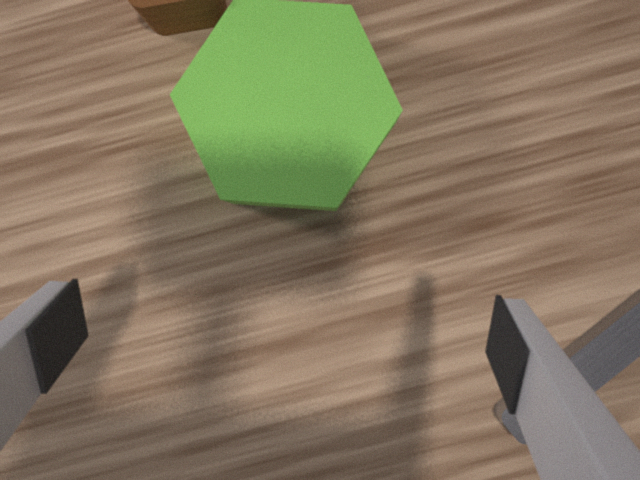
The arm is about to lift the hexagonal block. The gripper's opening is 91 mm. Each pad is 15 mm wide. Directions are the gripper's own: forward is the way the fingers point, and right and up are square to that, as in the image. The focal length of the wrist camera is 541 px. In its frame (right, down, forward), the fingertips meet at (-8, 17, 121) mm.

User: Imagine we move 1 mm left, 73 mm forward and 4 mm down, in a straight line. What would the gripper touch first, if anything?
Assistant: The table

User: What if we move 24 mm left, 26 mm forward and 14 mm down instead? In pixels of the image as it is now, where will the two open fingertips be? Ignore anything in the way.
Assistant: (46, 295) and (370, 308)

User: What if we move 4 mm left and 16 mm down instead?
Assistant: (78, 363) and (462, 379)
